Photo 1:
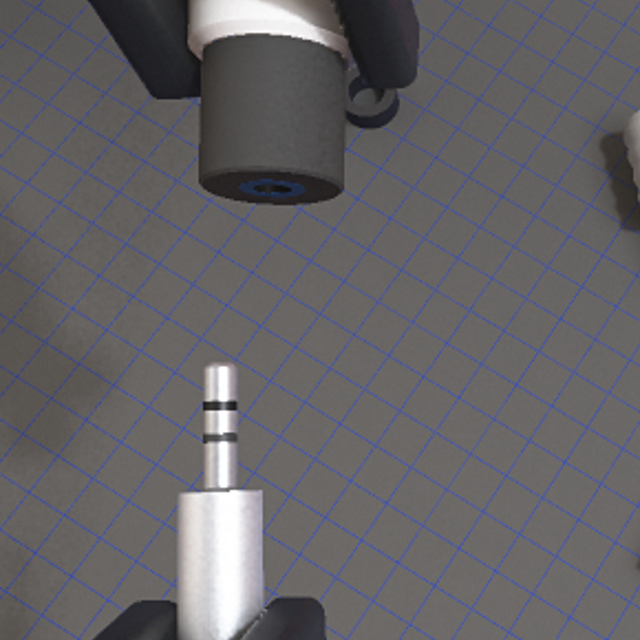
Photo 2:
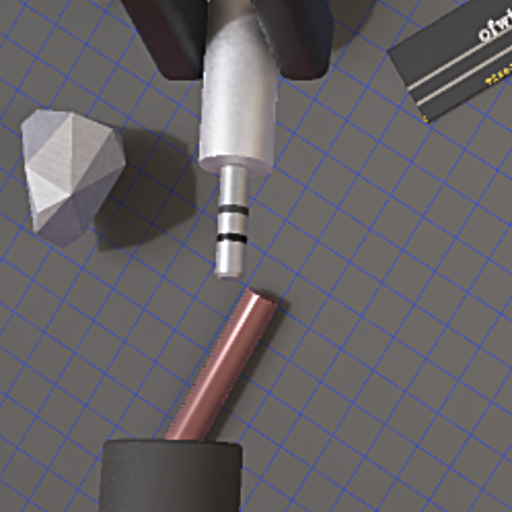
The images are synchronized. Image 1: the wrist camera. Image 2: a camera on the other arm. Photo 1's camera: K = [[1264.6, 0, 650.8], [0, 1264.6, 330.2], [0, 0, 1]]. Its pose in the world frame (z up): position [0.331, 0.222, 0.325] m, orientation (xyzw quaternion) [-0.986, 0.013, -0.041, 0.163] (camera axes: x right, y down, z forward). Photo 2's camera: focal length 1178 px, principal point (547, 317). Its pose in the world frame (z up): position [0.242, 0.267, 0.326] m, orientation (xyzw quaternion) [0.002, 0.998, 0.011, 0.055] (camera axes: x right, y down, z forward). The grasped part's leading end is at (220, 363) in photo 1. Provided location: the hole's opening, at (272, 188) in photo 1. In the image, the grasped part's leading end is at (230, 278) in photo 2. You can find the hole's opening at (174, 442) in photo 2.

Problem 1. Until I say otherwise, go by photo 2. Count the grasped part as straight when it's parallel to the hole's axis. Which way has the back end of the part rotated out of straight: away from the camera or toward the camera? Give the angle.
Away from the camera, 2°

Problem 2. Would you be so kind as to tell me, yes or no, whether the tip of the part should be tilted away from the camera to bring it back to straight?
Yes

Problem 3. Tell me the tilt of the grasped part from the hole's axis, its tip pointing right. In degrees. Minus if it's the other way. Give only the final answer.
0
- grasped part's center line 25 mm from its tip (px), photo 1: (220, 594)
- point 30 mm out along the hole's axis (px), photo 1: (267, 457)
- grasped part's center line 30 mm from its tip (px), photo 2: (242, 43)
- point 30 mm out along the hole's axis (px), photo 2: (190, 193)
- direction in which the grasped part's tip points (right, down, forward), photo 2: [0.00, 0.98, -0.19]
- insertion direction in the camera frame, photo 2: [-0.01, 0.99, -0.16]
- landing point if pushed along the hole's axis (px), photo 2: (220, 443)
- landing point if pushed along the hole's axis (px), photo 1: (224, 190)
